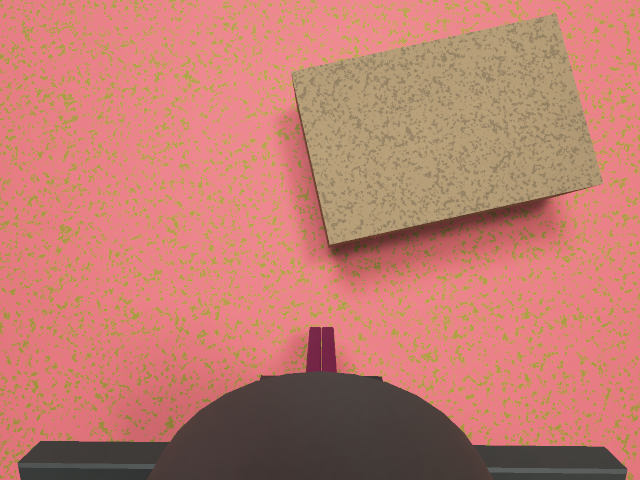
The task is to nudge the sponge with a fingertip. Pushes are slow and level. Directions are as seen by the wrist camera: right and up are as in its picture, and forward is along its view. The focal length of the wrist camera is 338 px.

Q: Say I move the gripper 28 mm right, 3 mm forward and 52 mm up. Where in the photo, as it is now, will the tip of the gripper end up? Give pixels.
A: (393, 199)

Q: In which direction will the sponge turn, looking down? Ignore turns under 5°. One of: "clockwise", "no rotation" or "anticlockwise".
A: clockwise

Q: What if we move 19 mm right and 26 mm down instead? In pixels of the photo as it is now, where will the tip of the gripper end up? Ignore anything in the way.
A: (373, 407)
